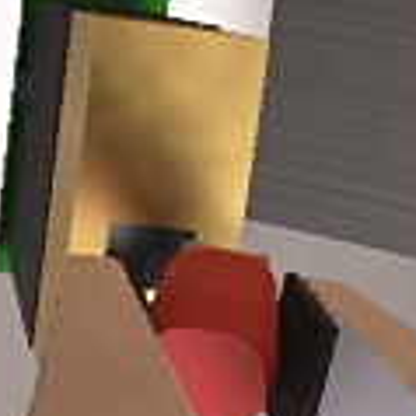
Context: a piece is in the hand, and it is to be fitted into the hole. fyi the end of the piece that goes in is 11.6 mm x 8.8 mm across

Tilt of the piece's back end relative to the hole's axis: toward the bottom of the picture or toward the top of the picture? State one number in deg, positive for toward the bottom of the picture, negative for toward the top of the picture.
-1
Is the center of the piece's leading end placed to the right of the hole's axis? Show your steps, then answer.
Tip at (223, 270), hole at (149, 251)
Gap along the axis ≈ 3.8 mm
Pushed straight in, it lands at (217, 263)
Its miss has a component of 68.2 px right
Scale that way ≈ 7.02 px/mm
Offset = 68.2 / 7.02 = 9.7 mm
Final answer: Yes
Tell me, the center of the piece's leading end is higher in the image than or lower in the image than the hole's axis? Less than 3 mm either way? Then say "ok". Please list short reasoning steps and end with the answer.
Tip at (223, 270), hole at (149, 251)
Gap along the axis ≈ 3.8 mm
Pushed straight in, it lands at (217, 263)
Its miss has a component of 11.6 px toward the bottom of the picture
Scale that way ≈ 7.0 px/mm
Offset = 11.6 / 7.0 = 1.7 mm
Final answer: ok
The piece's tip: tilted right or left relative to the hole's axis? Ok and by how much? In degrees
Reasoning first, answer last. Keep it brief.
Tip at (223, 270)
30 mm back along its center line: (211, 333)
If it were straight, that would be at (287, 340)
The difference has a component of 73.7 px left
At about 8.59 px/mm, that's 73.7 / 8.59 = 8.6 mm
Its back end leans asin(8.6 / 30) = 17° that way, so its tip points right
Final answer: Right, 17°
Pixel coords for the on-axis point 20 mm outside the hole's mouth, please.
(179, 291)
